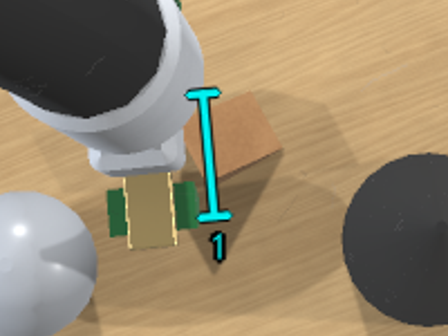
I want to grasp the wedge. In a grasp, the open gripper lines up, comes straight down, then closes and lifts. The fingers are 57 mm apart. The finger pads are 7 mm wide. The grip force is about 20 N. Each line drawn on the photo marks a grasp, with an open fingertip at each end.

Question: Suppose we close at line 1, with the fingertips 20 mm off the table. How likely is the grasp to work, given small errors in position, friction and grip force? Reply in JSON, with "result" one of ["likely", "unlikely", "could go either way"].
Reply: {"result": "likely"}
